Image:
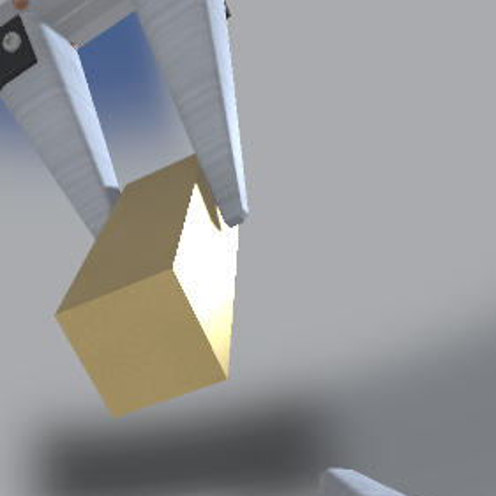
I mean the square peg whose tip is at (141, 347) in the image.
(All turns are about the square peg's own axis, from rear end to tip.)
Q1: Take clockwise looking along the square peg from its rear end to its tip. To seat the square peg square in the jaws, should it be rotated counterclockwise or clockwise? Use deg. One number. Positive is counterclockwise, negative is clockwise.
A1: -5

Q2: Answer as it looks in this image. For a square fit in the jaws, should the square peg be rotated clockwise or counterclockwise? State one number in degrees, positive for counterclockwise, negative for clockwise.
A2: +5
